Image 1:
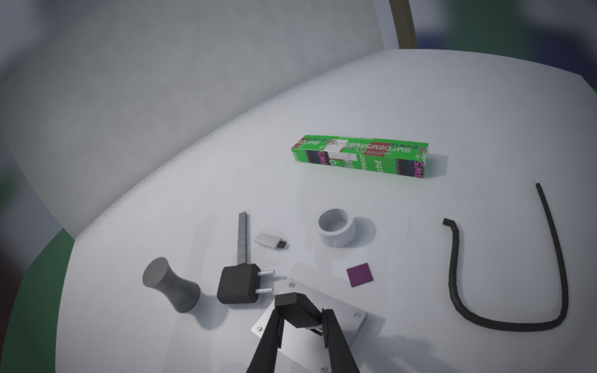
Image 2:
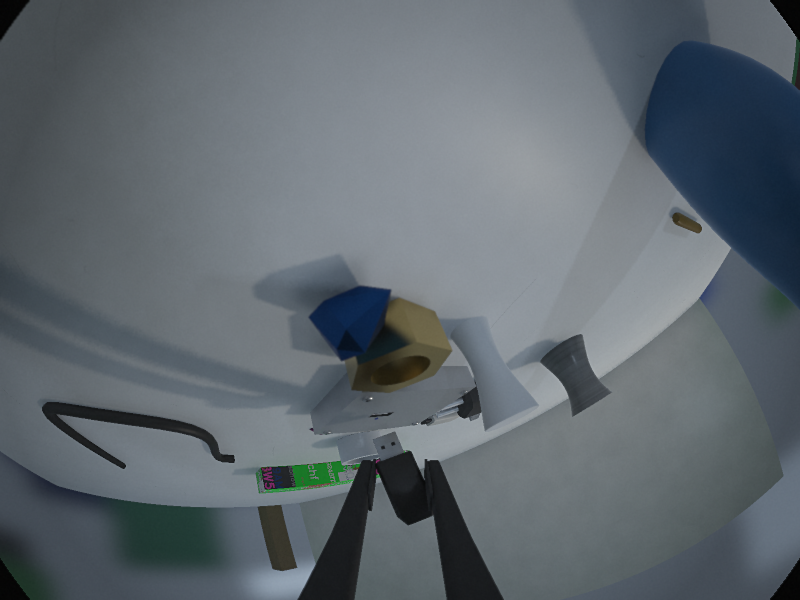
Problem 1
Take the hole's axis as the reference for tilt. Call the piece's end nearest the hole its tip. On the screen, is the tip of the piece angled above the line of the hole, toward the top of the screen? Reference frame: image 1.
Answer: No
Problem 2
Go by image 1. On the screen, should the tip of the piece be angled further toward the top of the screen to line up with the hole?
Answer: Yes
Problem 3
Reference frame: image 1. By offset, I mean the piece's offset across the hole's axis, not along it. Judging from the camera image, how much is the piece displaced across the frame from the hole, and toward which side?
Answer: 1.8 mm toward the right
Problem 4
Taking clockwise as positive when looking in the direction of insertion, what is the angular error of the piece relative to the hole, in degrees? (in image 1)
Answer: -35°
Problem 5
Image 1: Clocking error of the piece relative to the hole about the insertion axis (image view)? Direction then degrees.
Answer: CCW 35 deg
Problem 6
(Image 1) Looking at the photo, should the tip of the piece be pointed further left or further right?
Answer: It should be pointed further left.
